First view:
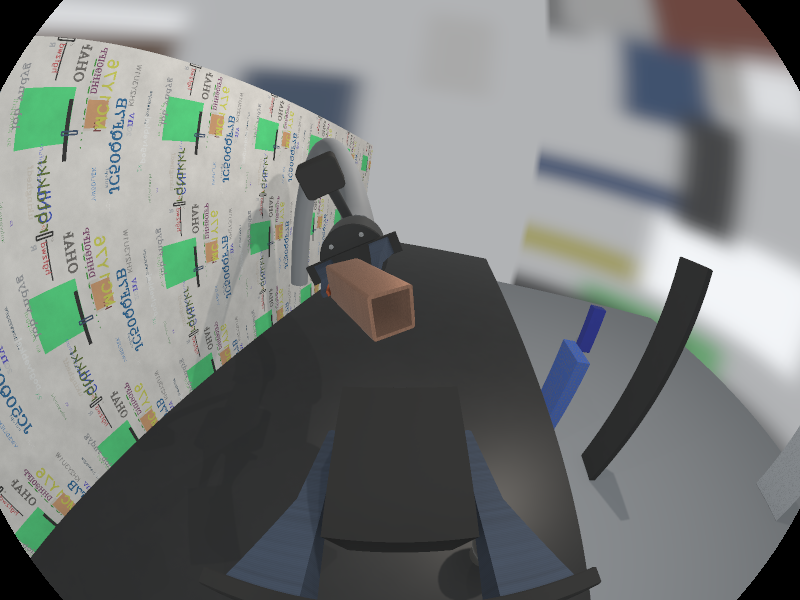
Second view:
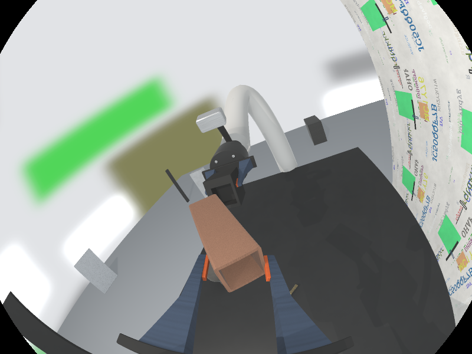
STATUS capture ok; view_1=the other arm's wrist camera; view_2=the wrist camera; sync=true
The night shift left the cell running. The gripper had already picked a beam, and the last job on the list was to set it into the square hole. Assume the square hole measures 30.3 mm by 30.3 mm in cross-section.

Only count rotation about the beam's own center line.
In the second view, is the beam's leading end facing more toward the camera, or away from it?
Away
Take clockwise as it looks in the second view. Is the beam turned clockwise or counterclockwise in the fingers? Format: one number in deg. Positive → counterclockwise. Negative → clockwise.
16.8
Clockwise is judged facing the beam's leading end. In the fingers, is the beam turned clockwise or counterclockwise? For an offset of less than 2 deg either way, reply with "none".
Clockwise
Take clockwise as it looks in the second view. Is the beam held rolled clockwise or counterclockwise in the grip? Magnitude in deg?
Counterclockwise, 16.8 deg
